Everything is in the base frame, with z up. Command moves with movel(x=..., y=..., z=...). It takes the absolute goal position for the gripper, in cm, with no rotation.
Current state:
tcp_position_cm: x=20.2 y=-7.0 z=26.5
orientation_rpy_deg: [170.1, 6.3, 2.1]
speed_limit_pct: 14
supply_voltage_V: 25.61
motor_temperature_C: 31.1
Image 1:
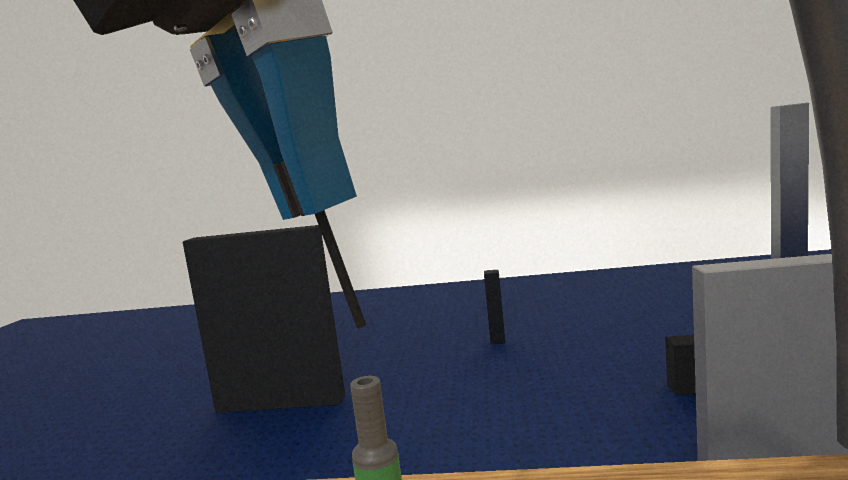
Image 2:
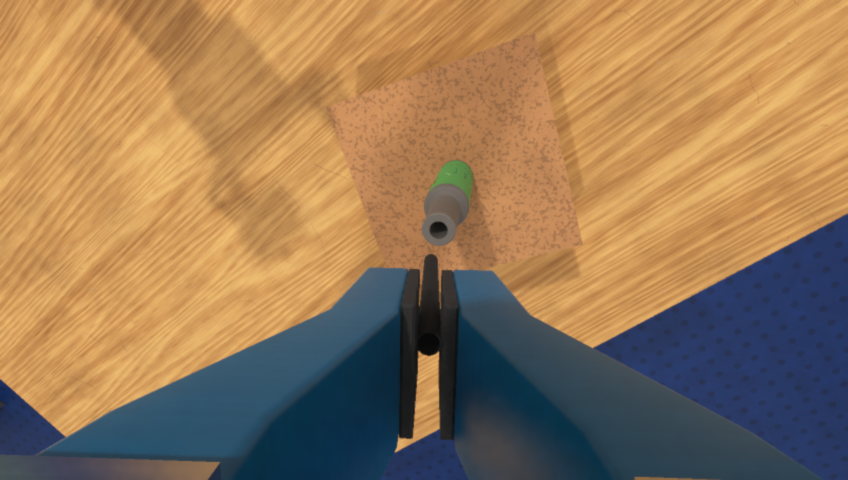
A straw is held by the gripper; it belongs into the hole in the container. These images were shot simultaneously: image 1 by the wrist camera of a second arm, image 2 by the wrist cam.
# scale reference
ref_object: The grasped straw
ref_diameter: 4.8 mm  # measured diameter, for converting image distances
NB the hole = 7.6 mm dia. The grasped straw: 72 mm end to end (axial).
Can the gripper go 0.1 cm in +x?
movel(x=20.3, y=-7.0, z=26.5)
